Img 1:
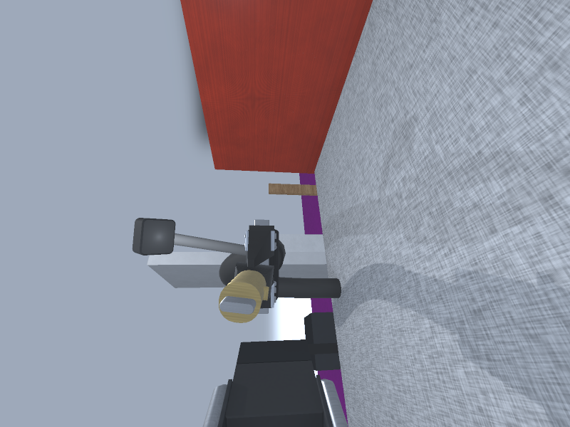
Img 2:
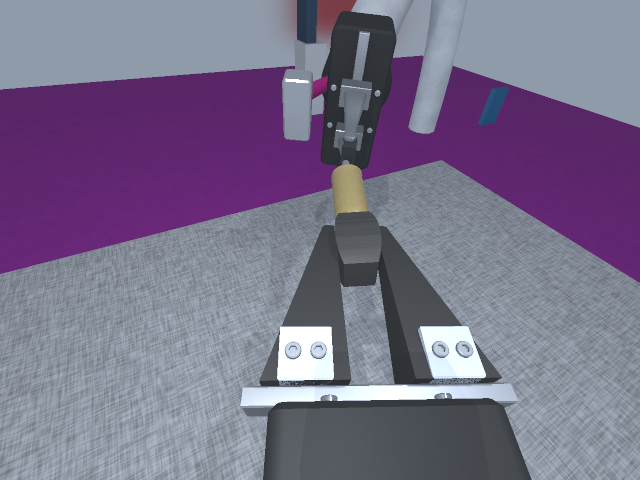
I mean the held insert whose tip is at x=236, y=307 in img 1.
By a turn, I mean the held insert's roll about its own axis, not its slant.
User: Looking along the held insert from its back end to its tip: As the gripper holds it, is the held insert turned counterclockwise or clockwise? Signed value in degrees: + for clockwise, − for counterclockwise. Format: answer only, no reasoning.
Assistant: -7
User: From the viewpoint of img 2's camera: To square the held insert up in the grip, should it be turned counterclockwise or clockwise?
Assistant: Clockwise
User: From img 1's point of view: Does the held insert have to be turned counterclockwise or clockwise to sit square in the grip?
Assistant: Counterclockwise
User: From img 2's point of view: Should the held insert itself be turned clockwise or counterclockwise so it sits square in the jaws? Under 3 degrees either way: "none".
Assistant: Clockwise
